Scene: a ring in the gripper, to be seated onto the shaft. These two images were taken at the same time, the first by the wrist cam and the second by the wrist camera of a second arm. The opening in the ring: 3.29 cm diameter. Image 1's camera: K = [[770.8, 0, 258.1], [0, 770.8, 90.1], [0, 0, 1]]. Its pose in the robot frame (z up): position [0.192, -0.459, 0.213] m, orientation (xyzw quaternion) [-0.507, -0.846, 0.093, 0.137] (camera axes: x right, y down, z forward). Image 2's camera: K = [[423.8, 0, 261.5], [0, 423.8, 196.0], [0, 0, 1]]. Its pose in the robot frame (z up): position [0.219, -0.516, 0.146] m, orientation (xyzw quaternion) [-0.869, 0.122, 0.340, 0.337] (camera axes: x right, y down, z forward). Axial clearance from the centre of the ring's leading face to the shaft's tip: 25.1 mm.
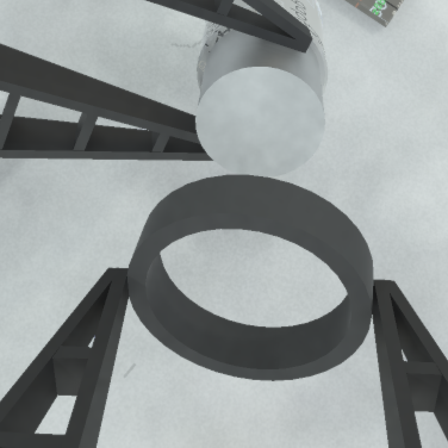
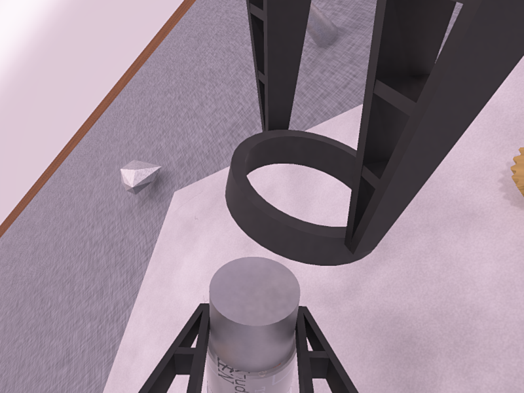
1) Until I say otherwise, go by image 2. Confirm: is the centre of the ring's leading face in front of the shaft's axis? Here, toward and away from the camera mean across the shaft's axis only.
No

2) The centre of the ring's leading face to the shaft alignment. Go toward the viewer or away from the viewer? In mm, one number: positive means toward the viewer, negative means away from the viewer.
5.7

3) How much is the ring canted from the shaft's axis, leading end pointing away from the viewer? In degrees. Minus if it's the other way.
3

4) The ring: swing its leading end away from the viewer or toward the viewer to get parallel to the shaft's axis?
Toward

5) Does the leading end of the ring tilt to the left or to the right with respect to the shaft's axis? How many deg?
Left, 9°

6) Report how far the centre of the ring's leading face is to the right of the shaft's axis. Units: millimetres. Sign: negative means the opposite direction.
10.4

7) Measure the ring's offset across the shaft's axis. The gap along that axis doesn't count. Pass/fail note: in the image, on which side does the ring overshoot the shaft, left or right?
Right
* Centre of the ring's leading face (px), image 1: (255, 262)
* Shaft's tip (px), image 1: (260, 124)
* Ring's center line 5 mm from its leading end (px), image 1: (250, 285)
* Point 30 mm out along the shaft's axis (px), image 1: (256, 224)
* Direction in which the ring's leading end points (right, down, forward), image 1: [0.16, -0.57, 0.81]
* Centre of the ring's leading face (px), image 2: (304, 204)
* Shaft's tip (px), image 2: (254, 288)
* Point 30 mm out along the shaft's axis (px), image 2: (260, 197)
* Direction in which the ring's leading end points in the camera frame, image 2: [-0.21, 0.75, 0.63]
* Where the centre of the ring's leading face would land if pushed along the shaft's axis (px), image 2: (294, 277)
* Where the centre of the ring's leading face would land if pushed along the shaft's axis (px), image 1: (258, 176)
